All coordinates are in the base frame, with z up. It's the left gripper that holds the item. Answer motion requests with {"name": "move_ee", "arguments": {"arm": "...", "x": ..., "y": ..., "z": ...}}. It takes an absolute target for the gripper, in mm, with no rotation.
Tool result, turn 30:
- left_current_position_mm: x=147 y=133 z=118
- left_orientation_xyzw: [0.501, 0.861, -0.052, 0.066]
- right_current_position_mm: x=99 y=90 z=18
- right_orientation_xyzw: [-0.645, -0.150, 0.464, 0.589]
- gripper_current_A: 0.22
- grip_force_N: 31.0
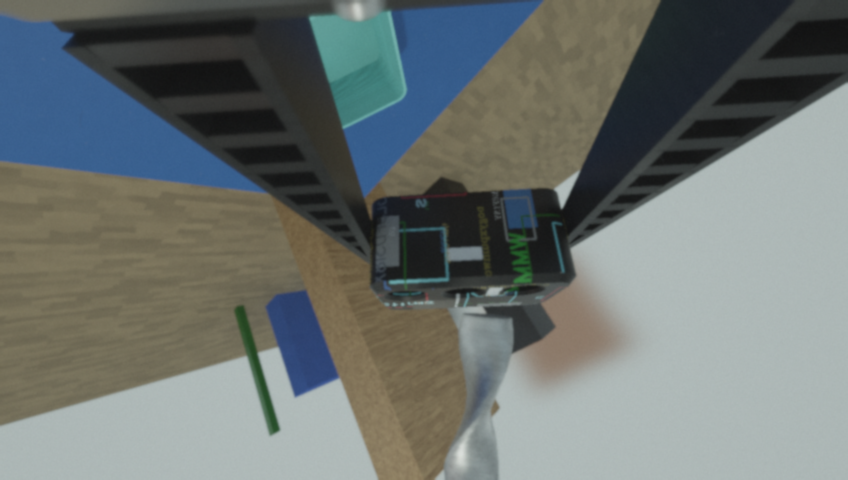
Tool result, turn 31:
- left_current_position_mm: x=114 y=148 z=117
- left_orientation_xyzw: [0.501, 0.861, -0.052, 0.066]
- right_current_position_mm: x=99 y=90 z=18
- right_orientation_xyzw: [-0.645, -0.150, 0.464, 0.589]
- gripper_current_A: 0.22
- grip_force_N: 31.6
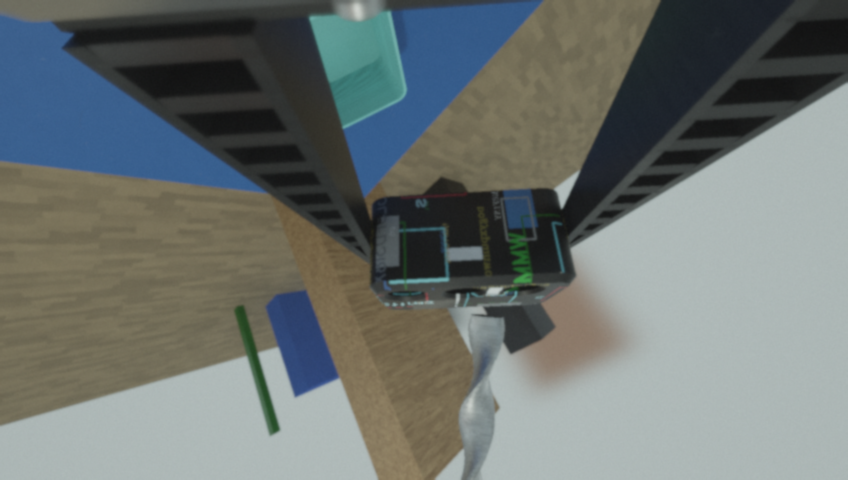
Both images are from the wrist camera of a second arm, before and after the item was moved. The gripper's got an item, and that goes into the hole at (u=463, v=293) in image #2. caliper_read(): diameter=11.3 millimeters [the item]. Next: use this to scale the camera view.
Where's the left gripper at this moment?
x=114 y=148 z=117
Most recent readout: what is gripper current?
0.22 A
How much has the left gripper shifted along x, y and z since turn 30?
x=-33 y=15 z=-1
